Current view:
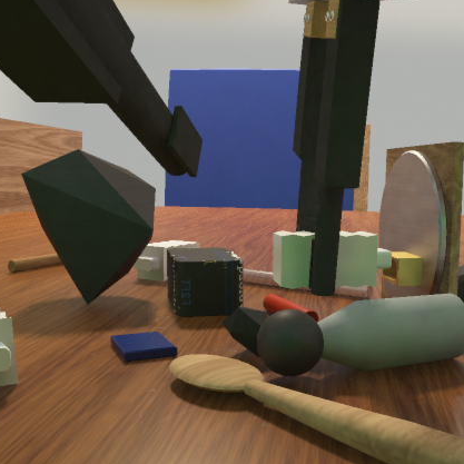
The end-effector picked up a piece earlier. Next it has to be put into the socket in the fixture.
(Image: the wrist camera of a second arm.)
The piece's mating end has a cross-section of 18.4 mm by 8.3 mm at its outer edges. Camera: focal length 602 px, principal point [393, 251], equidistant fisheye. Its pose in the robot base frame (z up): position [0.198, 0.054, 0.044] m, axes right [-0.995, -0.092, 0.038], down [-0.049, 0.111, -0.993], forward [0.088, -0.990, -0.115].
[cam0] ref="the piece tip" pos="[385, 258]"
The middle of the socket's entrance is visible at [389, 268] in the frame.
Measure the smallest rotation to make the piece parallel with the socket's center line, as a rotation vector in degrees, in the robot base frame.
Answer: [0, 0, 0]
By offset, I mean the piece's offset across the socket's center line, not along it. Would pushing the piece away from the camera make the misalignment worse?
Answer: No
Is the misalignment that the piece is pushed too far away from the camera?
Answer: No
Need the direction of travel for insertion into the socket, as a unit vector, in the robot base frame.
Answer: [-0.90, -0.43, 0.00]
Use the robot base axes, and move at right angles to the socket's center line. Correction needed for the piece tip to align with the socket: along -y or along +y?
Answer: -y
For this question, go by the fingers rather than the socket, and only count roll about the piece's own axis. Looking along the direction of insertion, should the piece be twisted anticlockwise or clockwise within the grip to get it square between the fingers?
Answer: clockwise
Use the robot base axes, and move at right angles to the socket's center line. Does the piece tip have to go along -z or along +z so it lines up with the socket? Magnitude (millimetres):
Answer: 6 mm -z
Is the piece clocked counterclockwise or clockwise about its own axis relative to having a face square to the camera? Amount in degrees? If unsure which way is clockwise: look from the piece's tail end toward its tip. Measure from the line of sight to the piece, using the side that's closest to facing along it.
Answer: 6° clockwise
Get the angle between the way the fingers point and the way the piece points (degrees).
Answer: 90
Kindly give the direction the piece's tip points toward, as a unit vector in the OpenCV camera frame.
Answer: [0.94, 0.00, 0.35]
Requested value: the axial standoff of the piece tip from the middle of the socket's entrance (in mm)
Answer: 4
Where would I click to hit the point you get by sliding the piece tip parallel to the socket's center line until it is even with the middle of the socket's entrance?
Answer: [393, 257]
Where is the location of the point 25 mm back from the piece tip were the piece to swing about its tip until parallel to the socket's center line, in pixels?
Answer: [334, 258]
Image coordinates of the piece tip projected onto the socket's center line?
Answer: [381, 268]
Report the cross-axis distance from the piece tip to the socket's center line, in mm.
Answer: 8
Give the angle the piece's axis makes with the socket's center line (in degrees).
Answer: 0
